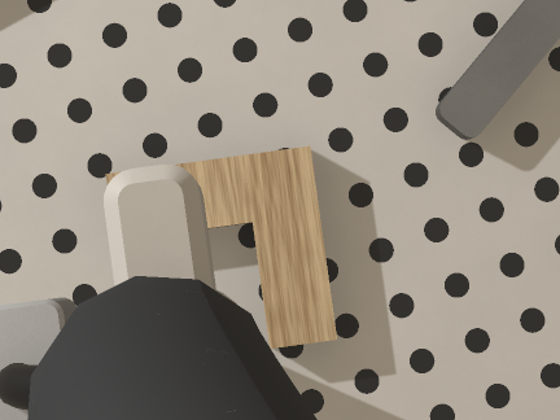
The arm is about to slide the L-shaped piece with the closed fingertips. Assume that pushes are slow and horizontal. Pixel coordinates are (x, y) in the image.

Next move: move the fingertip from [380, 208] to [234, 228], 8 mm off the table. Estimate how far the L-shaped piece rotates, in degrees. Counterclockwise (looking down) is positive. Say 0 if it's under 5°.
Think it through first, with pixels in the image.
In the image, it goes mostly left.
The center of mass is at [244, 227].
The push's line passes through the center of mass.
Pushing left, through the center of mass, slides it with almost no turn.
Answer: 0
